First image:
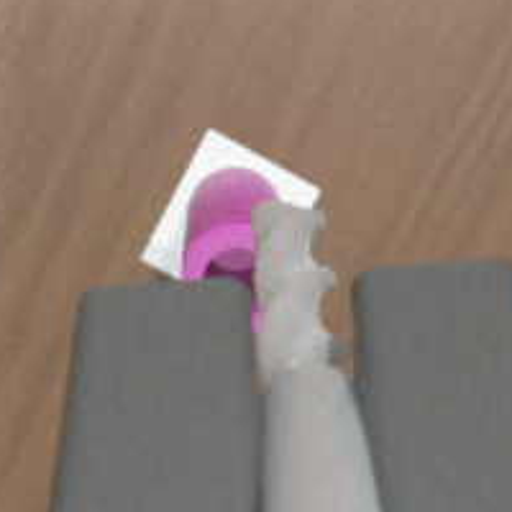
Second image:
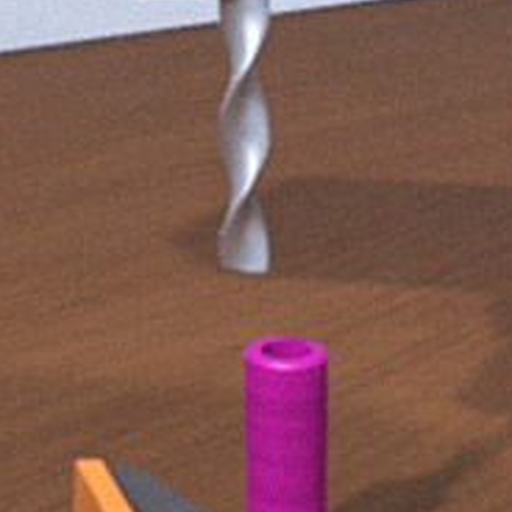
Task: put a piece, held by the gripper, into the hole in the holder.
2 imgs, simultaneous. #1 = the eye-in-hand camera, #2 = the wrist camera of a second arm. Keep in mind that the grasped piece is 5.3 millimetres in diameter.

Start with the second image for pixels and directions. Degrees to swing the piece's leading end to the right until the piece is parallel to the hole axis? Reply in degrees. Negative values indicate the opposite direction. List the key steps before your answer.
Leading end at (243, 267)
20 mm back along its center line: (243, 85)
If it were straight, that would be at (241, 87)
The difference has a component of 2.2 px to the right
At about 9.76 px/mm, that's 2.2 / 9.76 = 0.2 mm
Its rear end leans asin(0.2 / 20) = 1° that way, so its leading end points to the left
Final answer: 1
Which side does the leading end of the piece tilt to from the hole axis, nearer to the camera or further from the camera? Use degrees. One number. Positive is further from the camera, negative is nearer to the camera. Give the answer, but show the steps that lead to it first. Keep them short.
Leading end at (243, 267)
20 mm back along its center line: (243, 85)
If it were straight, that would be at (241, 87)
The difference has a component of 3.2 px further from the camera
At about 2.21 px/mm, that's 3.2 / 2.21 = 1.4 mm
Its rear end leans asin(1.4 / 20) = 4° that way, so its leading end points nearer to the camera
Final answer: -4
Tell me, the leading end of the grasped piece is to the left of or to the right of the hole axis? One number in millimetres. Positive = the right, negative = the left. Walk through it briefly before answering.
Leading end at (243, 267), hole at (286, 350)
Gap along the axis ≈ 12.3 mm
Pushed straight in, it lands at (244, 373)
Its miss has a component of 41.8 px to the left
Scale that way ≈ 9.24 px/mm
Offset = 41.8 / 9.24 = 4.5 mm
Final answer: -4.5
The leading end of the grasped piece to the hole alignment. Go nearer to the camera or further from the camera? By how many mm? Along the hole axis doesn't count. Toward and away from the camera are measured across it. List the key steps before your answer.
The second image: leading end at (243, 267), hole at (286, 350)
The first image: leading end at (288, 218), hole at (237, 282)
Let g be the gap along the axis, d the offset away from the second image's camera, and s the offset to the right in the second image
s ≈ -4.5 mm
In the second image it looks 8.7 mm out along the axis: 0.93 g + 0.38 d = 8.7
In the first image it looks -4.4 mm out along the axis: 0.23 g + 0.97 d + 0.1 s = -4.4
Solving: g = 12.2 mm, d = -7.0 mm
Final answer: further, 7.0 mm
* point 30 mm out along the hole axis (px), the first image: (240, 393)
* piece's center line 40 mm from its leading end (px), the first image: (312, 434)
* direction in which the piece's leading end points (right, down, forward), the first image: [-0.05, -0.46, 0.89]
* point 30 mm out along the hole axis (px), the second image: (285, 92)
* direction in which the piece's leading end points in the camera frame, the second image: [0.05, 0.98, 0.20]
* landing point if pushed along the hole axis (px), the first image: (283, 186)
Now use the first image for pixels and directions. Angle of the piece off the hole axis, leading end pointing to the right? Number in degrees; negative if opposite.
0
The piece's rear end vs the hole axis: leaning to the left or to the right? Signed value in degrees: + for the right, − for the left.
0
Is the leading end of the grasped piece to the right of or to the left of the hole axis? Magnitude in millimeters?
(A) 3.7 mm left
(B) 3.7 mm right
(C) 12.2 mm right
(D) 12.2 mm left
B
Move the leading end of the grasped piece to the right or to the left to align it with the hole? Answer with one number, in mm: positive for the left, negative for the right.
3.7
